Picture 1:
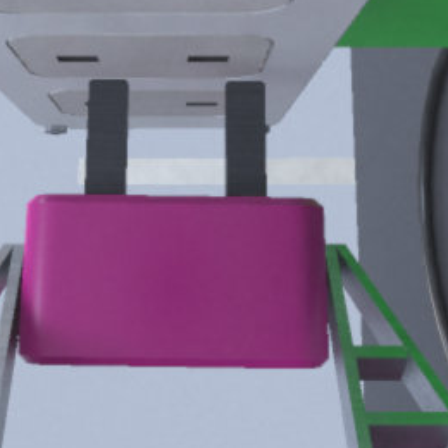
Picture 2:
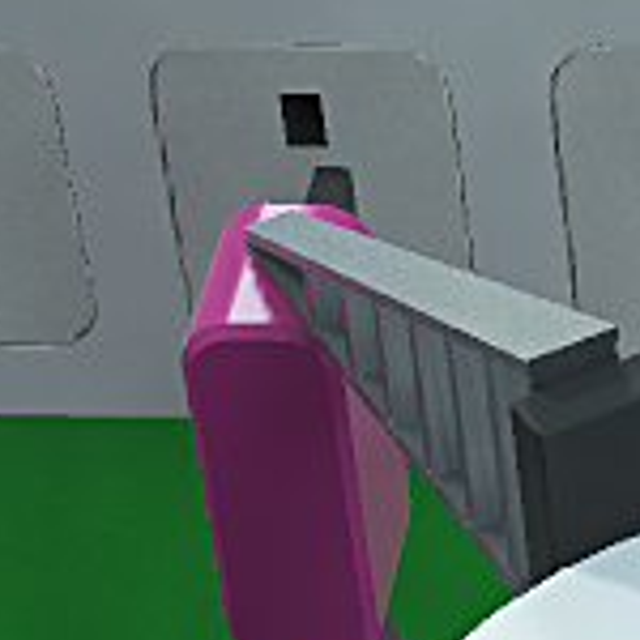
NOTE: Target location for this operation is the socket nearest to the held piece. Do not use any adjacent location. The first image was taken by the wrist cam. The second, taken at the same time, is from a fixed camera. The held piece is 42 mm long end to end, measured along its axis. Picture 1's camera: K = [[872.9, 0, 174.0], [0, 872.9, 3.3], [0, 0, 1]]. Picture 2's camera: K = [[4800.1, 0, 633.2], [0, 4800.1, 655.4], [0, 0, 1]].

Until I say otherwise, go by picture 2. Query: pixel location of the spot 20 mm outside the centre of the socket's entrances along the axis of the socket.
(281, 310)

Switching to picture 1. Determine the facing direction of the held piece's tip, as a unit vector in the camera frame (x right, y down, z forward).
[0.01, -0.96, 0.30]

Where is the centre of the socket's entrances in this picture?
(142, 58)

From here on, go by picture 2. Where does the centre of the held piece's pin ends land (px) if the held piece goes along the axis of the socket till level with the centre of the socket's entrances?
(356, 245)

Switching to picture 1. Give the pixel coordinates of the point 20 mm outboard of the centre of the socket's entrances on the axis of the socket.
(141, 179)

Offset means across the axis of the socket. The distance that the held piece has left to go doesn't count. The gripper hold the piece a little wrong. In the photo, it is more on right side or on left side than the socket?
Right side

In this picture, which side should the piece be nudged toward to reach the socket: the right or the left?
It should be nudged toward the left.

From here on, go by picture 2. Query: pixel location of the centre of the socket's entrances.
(316, 202)

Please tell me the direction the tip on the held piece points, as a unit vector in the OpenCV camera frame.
[0.12, -0.64, 0.76]

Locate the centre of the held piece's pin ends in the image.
(348, 270)

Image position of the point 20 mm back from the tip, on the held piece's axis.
(317, 377)

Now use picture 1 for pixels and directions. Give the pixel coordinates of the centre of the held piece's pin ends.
(177, 82)

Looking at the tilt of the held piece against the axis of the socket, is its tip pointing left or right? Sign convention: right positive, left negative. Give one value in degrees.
+1

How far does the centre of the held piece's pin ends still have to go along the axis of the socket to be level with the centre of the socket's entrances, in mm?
4.7 mm

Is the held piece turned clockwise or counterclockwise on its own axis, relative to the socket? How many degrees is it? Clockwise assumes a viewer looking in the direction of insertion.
0°

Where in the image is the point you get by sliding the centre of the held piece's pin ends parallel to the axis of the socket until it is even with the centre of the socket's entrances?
(177, 53)

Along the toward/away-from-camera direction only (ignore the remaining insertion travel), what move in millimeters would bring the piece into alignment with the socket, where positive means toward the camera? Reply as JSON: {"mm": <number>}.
{"mm": -4.0}

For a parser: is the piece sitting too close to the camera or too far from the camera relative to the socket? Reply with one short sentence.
It is too close to the camera.

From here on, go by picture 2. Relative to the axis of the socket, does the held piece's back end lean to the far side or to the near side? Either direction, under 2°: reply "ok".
ok
